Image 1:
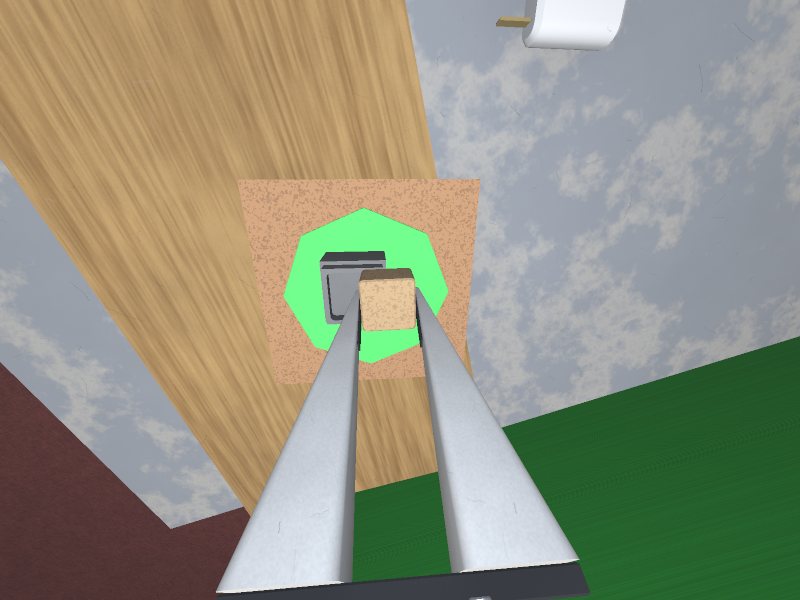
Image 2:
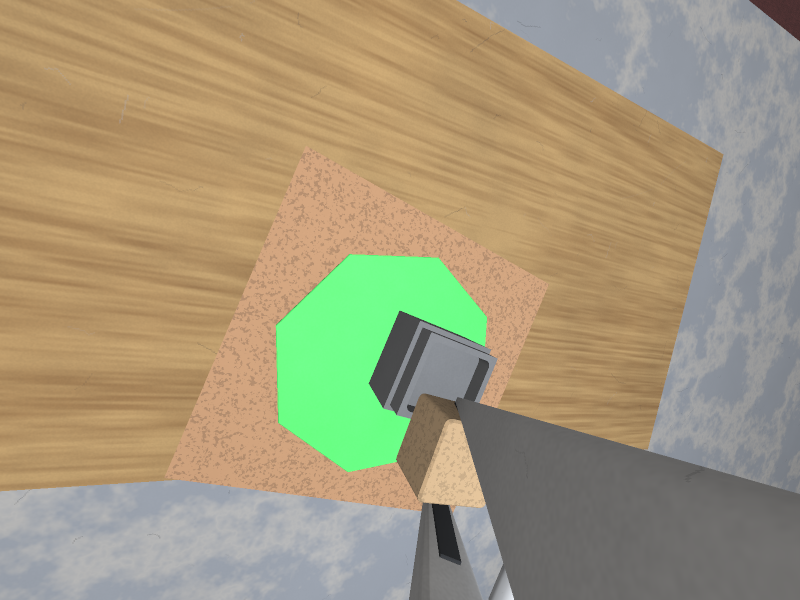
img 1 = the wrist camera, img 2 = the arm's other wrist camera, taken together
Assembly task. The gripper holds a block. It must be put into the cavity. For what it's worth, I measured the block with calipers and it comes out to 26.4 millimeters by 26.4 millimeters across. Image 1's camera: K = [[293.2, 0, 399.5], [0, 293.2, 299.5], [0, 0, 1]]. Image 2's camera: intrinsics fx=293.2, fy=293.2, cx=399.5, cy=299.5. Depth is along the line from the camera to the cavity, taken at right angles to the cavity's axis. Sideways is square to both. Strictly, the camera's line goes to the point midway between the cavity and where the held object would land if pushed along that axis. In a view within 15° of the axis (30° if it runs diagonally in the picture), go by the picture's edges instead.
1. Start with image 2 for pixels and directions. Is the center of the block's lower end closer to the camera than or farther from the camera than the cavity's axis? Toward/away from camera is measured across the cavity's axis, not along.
Farther
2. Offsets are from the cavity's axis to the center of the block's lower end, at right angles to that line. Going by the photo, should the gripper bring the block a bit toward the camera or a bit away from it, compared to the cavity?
A bit toward the camera, 10 mm.
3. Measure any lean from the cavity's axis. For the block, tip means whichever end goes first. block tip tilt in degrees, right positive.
-2
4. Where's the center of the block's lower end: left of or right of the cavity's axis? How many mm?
Left, 16 mm
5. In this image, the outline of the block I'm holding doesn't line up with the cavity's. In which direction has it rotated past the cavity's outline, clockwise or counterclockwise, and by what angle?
Counterclockwise, 2°.
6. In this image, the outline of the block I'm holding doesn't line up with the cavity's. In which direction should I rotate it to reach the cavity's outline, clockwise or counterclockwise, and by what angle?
Clockwise, 2°.
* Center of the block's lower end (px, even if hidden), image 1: (387,292)
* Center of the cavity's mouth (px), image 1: (354,296)
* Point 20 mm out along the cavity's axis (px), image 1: (351,311)
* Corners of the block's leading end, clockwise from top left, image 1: (362,270), (410,268), (410,312), (366,314)
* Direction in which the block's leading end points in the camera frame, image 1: [-0.06, -0.36, 0.93]
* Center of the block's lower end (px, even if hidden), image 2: (437,432)
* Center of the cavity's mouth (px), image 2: (449,385)
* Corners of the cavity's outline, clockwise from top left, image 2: (434,340), (491,362), (464,426), (404,410)
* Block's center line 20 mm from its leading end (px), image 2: (467,466)
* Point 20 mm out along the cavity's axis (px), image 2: (481,411)
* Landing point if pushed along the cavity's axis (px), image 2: (436,431)
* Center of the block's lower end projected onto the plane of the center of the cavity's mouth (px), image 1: (387,291)
